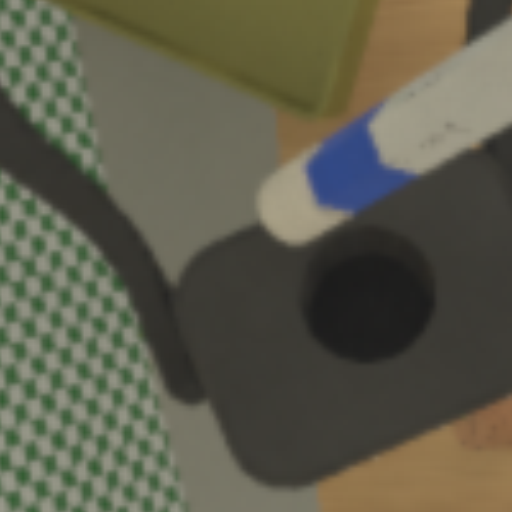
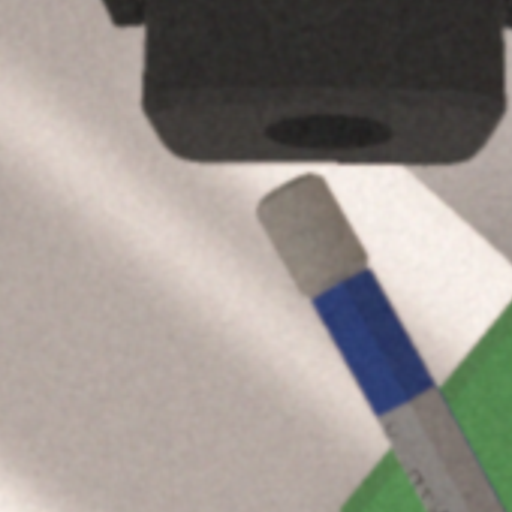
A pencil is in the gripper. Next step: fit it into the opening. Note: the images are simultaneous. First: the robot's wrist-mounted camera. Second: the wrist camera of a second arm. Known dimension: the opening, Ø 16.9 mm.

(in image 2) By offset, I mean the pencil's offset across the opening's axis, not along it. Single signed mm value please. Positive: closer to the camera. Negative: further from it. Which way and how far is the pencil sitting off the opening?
12
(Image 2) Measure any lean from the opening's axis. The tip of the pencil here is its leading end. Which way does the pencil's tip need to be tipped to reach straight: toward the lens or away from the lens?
Away from the lens, by 3°.
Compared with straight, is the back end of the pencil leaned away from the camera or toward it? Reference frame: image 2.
Away from the camera
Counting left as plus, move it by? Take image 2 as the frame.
-5 mm
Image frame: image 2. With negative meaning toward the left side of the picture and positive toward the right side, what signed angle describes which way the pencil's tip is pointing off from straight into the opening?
-30°
